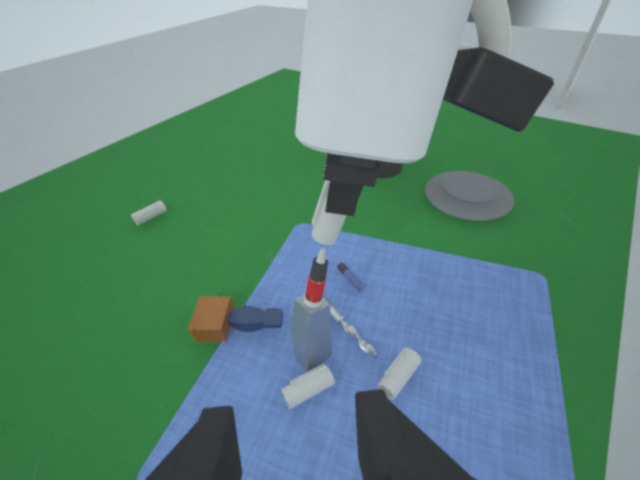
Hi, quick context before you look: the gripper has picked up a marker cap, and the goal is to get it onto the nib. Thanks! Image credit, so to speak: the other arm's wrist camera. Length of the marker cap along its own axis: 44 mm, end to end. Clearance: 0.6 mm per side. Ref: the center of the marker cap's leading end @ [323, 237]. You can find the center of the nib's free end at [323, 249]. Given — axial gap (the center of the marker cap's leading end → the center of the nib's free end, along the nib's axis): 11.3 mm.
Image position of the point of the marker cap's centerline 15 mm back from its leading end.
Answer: [330, 219]

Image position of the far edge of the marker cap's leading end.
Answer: [325, 230]

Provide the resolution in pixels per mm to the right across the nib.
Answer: 1.4

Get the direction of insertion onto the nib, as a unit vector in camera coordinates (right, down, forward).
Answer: [-0.16, 0.82, 0.54]

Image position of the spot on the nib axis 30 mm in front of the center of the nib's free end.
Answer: [330, 213]

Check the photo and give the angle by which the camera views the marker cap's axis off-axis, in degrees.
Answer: 55°

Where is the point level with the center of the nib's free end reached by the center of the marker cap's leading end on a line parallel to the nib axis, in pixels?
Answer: [321, 250]

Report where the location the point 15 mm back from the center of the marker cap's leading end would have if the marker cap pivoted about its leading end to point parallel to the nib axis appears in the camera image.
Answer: [327, 218]

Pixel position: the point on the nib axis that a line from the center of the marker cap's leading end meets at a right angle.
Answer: [325, 236]

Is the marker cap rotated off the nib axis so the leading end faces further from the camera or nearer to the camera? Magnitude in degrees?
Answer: further, 4°

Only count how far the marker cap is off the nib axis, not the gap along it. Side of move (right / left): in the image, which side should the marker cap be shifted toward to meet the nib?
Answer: Right

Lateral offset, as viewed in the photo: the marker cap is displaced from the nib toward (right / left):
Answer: Left

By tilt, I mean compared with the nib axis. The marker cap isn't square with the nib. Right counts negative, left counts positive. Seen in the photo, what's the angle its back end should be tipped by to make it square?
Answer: 8°

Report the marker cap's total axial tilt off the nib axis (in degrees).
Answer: 8°
